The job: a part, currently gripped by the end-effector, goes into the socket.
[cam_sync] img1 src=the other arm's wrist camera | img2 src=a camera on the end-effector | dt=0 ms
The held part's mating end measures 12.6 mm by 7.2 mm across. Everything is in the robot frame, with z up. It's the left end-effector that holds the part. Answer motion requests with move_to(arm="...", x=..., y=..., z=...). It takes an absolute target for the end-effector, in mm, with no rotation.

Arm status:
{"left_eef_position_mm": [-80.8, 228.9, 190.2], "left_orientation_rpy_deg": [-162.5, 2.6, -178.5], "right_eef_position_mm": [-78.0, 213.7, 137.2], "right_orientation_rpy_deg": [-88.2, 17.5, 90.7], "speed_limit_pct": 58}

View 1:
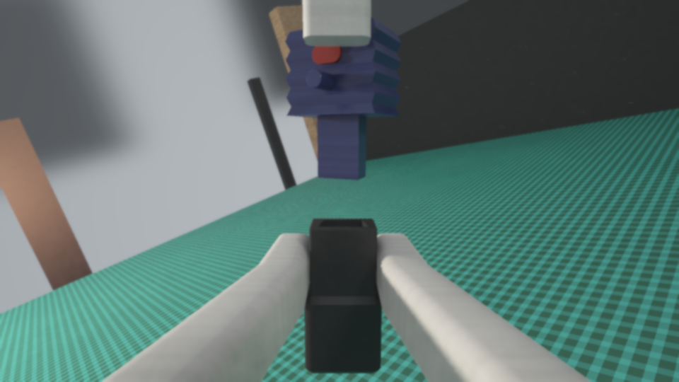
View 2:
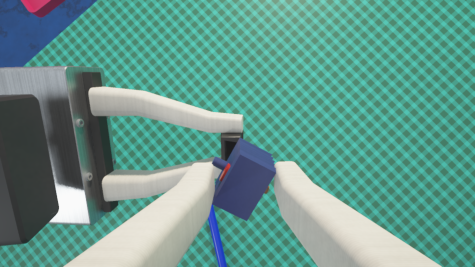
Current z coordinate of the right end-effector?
137.2 mm
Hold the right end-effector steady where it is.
move_to(arm="right", x=-78.0, y=213.7, z=137.2)
